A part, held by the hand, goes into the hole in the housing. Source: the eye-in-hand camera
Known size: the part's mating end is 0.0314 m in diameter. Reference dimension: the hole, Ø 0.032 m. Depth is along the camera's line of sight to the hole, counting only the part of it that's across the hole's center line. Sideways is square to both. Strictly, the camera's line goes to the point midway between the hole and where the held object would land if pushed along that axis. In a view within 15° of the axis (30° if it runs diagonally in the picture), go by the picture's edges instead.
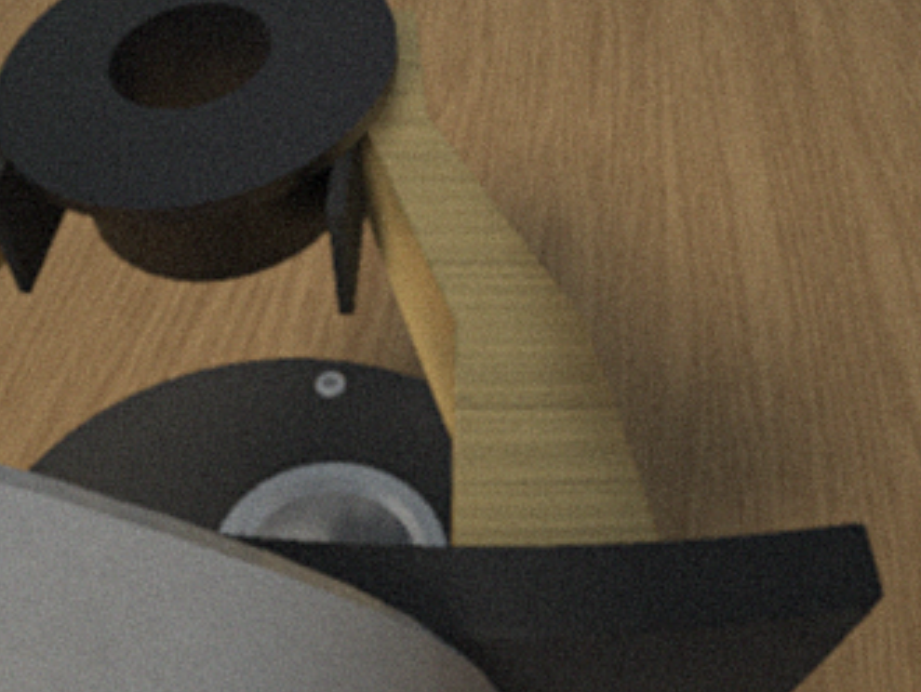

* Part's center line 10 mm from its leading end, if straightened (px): (204, 101)
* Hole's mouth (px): (327, 560)

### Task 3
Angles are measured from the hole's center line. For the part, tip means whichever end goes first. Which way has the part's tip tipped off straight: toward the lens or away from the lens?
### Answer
Away from the lens, by 5°.

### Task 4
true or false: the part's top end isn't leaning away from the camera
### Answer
true

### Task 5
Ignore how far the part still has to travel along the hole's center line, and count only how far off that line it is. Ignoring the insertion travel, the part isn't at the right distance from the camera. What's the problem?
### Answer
It's too far from the camera.

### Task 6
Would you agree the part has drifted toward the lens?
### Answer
No
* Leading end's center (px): (222, 172)
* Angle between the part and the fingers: 86 degrees
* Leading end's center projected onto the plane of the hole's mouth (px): (329, 541)
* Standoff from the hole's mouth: 90.0 mm
